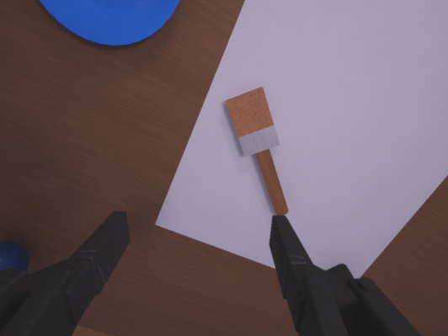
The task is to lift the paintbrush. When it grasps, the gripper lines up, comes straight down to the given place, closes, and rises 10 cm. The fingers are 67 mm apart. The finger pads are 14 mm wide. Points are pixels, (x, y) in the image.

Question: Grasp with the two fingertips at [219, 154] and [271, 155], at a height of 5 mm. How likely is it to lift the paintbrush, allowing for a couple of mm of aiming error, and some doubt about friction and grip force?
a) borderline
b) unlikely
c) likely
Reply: b
